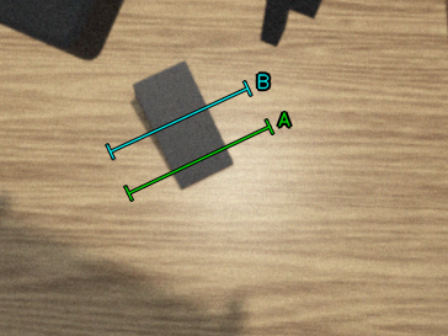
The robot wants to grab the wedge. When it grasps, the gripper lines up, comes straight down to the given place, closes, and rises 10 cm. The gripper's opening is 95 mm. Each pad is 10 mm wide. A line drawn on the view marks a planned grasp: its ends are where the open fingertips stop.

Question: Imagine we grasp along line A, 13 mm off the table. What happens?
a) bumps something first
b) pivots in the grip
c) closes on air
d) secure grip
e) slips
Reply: c
